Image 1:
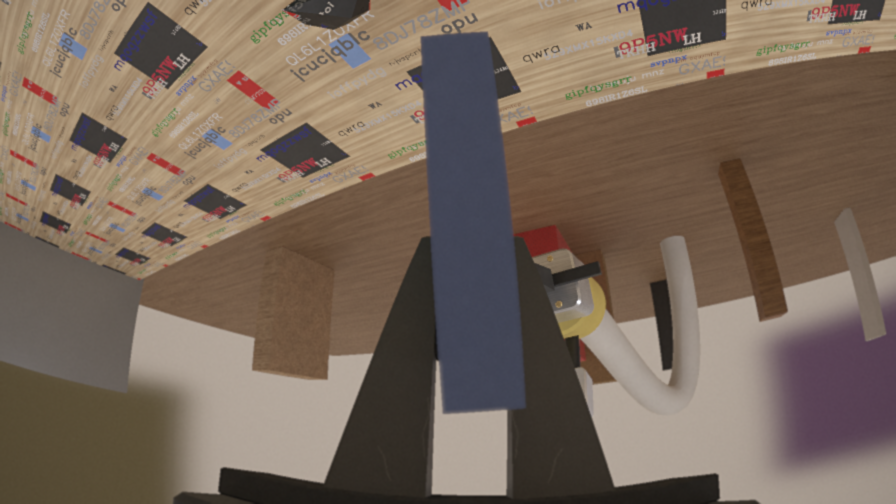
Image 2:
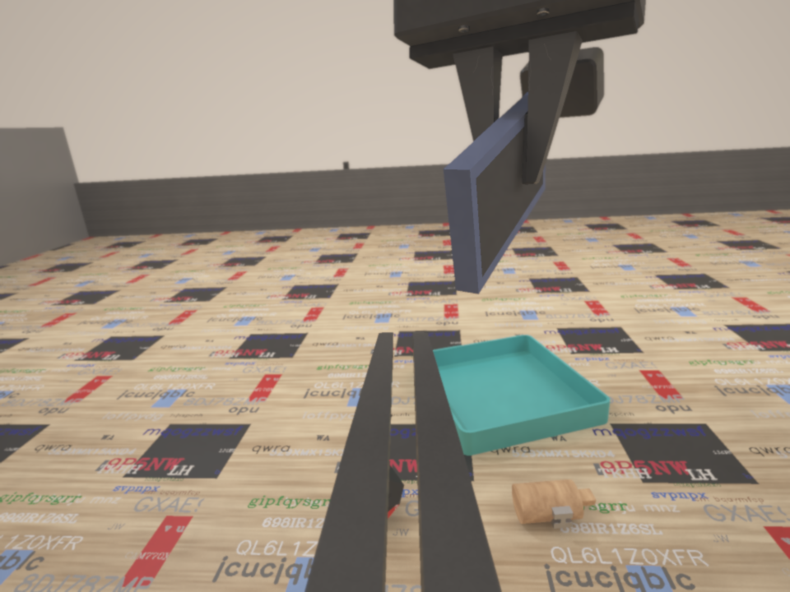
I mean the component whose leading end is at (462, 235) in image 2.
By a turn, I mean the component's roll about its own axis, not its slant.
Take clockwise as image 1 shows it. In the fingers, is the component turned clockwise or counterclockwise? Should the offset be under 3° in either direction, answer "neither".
Counterclockwise
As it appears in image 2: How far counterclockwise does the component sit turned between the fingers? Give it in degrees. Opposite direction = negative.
-4
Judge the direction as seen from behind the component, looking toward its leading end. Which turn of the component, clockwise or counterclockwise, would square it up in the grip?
Clockwise
